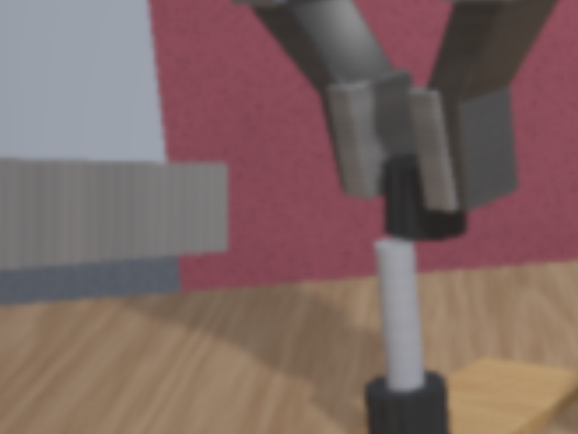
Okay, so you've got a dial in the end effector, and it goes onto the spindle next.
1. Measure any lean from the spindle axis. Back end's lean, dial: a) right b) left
a

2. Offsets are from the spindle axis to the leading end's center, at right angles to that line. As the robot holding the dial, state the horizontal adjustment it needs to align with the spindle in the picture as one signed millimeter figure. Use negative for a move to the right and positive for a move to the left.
+7.1 mm
